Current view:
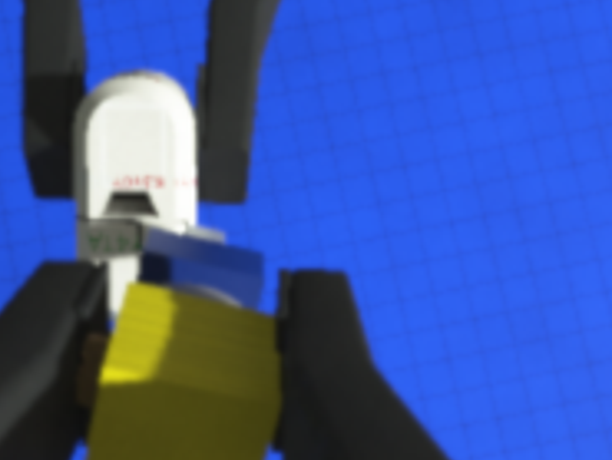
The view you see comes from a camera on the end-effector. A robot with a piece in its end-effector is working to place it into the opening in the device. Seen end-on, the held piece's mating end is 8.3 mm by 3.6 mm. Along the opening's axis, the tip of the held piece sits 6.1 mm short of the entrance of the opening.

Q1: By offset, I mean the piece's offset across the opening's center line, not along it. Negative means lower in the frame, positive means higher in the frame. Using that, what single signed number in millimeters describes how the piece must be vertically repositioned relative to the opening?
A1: +4.2 mm
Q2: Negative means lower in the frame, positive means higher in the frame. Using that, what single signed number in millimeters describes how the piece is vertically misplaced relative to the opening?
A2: -4.2 mm
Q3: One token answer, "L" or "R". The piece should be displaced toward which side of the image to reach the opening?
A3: L
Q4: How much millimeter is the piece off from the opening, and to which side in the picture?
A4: 10.7 mm to the right
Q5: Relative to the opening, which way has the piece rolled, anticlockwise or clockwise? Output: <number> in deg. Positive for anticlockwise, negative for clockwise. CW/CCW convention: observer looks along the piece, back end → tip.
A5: -12
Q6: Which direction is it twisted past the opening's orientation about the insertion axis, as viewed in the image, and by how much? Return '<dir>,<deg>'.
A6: clockwise,12
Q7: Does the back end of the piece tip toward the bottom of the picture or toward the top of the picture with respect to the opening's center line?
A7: Down
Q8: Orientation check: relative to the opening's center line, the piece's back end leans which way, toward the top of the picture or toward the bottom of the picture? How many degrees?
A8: 6° down
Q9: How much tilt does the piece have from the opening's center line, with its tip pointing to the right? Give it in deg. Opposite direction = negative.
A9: 1
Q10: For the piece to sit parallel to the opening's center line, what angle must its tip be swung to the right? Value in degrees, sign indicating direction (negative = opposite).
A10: -1
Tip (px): (203,239)
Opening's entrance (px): (129,203)
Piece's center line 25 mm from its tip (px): (196,299)
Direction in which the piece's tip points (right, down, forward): [-0.05, -0.38, 0.92]
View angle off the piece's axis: 17°
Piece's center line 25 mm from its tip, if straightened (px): (197,279)
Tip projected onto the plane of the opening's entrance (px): (204,231)
